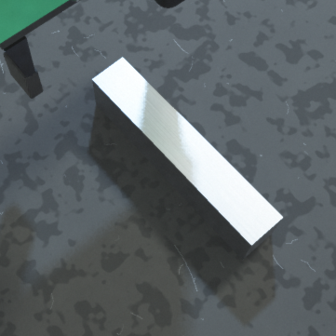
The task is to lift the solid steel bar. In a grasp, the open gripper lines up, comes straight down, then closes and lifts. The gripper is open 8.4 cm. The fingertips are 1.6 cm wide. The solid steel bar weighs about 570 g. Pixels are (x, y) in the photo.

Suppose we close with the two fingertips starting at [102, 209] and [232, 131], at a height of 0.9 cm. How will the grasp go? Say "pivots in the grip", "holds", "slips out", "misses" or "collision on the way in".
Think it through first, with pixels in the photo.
Way in: clear.
The fingers overlap it by 1.9 cm from their tips.
Width at the pads: 2.1 cm
Once gripped, the pads press on it head-on.
Weight: about 570 g
Center of mass: [181, 155], 0.2 cm horizontally from the middle of where it's gripped
The pads can hold that.
Answer: holds
